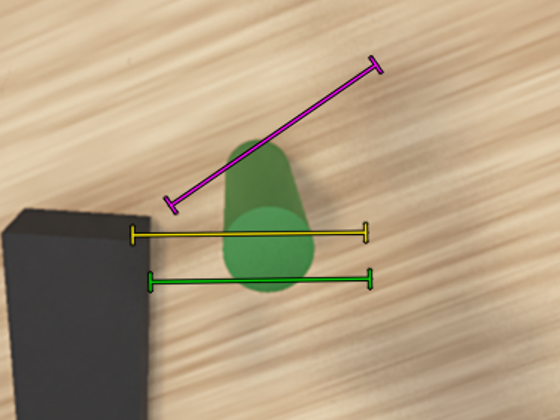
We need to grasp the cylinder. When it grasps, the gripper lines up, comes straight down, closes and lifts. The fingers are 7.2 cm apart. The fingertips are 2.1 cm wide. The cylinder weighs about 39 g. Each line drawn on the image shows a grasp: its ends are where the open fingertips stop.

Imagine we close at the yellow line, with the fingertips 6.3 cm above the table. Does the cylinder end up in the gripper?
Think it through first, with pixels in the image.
Open fingertips: (132, 235) and (365, 232)
Way in: clear.
The fingers overlap it by 2.2 cm from their tips.
Width at the pads: 2.6 cm
Once gripped, the pads press on it head-on.
Weight: about 39 g
Center of mass: (262, 204), 0.4 cm horizontally from the middle of where it's gripped
The pads can hold that.
Answer: Yes
